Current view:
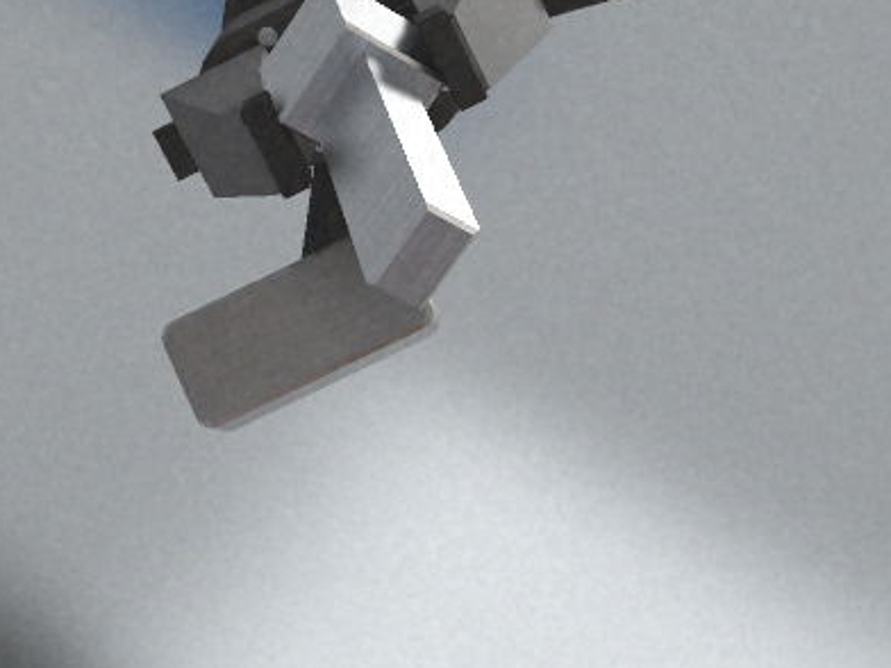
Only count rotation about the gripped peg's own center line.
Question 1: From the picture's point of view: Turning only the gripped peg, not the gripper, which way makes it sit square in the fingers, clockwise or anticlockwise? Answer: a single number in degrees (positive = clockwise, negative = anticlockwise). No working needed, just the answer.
31
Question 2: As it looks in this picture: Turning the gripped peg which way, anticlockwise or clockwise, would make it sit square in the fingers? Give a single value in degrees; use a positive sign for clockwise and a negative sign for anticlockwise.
31
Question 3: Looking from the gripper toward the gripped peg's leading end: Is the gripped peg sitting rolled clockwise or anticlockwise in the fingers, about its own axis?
clockwise
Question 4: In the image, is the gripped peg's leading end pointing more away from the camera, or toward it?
toward
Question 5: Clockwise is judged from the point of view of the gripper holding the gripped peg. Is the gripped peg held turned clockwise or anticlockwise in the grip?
clockwise
